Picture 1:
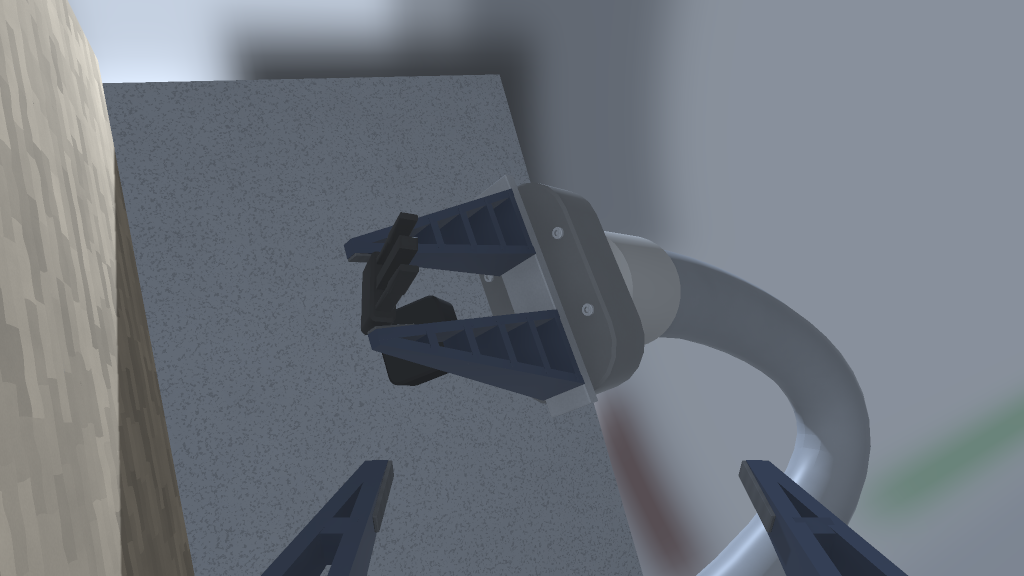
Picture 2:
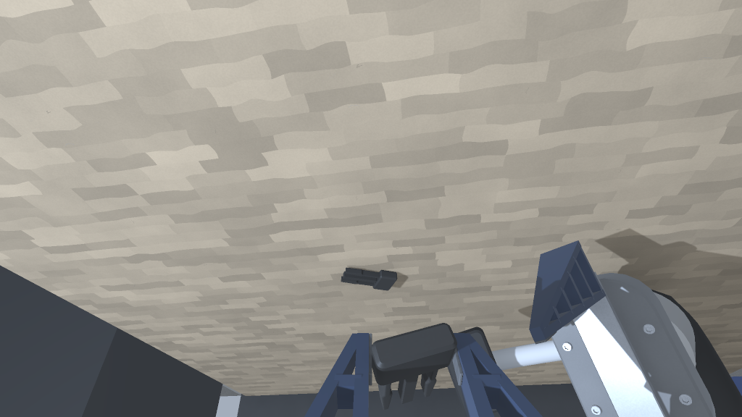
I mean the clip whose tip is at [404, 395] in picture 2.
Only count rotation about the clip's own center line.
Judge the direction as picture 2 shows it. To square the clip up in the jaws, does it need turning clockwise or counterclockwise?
clockwise
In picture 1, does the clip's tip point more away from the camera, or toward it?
toward
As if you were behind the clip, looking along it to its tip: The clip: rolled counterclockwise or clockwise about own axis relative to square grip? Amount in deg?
counterclockwise, 16°
